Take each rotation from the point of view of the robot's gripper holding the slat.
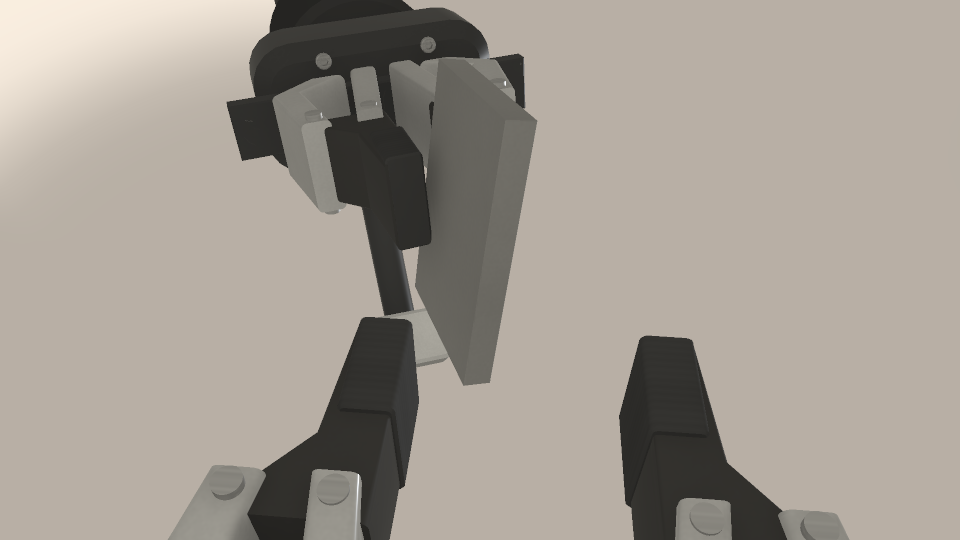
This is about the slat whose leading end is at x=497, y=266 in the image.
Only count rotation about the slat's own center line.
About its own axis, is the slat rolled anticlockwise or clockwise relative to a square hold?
anticlockwise

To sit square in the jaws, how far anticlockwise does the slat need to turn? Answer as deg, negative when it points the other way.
-12
